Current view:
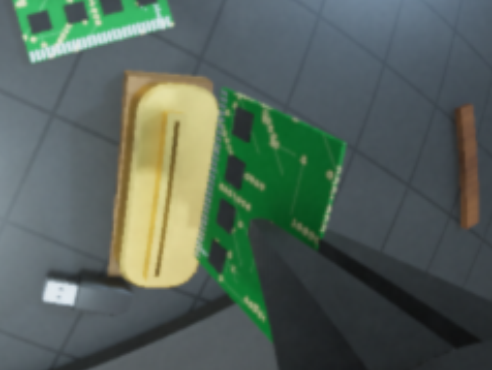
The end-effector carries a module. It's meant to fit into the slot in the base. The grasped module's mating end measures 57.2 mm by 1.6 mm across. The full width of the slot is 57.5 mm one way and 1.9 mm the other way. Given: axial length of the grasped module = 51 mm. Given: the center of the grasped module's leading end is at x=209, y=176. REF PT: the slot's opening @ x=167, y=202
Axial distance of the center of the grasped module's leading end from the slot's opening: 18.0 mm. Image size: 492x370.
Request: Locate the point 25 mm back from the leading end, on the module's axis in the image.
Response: x=255, y=211
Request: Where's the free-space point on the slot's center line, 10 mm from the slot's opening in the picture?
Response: x=176, y=211
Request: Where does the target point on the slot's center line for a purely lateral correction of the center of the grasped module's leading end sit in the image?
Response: x=184, y=219
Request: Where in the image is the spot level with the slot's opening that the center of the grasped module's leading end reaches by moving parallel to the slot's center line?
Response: x=190, y=163
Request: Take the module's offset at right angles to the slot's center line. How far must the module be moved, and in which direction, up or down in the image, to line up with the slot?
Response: 13.8 mm down
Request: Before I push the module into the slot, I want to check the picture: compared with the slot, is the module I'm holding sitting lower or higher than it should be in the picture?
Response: higher
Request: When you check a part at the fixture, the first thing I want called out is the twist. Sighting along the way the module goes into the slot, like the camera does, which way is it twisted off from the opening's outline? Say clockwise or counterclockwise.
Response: counterclockwise
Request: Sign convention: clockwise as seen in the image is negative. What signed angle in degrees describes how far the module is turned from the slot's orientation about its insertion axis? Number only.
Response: 3
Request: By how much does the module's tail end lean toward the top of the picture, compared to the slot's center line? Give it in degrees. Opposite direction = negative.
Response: -8
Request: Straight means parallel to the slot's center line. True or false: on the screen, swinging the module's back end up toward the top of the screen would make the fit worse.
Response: False
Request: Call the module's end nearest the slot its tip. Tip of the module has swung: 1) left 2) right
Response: 1
